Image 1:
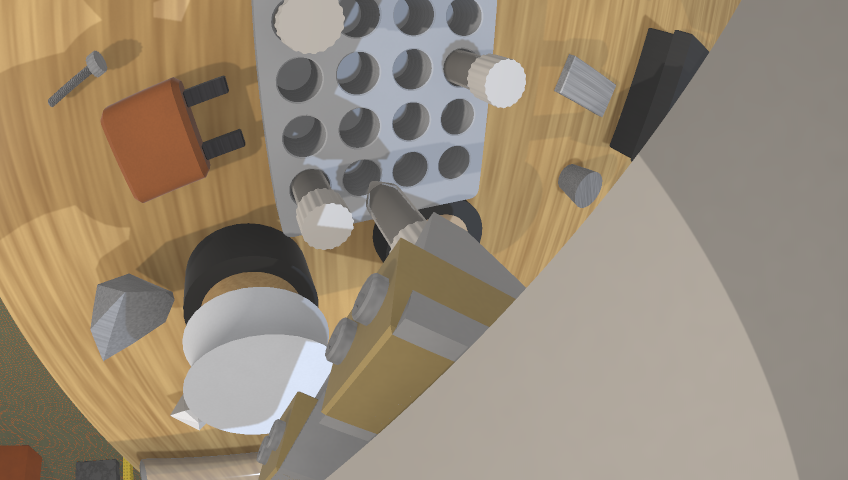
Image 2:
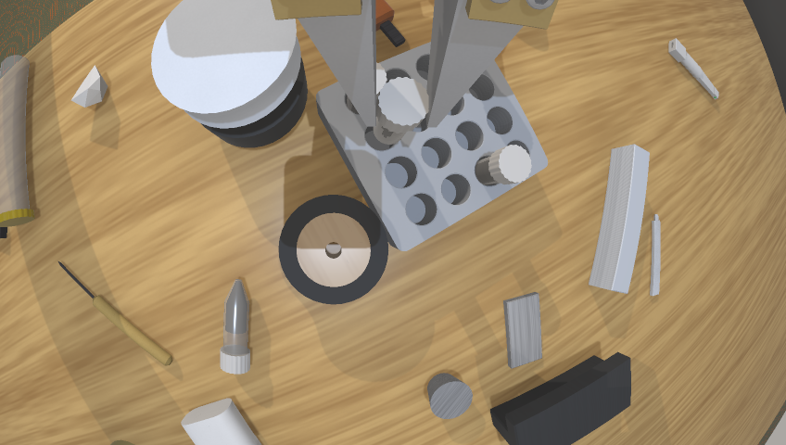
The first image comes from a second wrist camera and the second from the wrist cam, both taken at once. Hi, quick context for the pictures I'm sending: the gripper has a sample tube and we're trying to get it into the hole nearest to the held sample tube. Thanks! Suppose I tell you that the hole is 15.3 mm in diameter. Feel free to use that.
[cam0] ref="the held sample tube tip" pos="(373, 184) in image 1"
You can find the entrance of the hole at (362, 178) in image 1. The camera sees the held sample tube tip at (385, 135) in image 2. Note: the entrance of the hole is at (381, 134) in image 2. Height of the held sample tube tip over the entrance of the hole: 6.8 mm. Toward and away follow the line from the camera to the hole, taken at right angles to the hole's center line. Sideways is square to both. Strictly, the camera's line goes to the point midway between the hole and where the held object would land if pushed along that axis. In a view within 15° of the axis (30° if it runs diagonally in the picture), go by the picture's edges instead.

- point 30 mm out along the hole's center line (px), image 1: (390, 216)
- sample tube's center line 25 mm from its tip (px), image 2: (393, 121)
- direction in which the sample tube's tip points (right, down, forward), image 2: [-0.13, -0.01, 0.99]
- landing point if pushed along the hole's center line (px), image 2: (383, 138)
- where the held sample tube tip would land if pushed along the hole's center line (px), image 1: (367, 177)
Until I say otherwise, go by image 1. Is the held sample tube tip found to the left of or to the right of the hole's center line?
right
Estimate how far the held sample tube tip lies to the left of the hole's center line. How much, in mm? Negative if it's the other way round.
-1.9
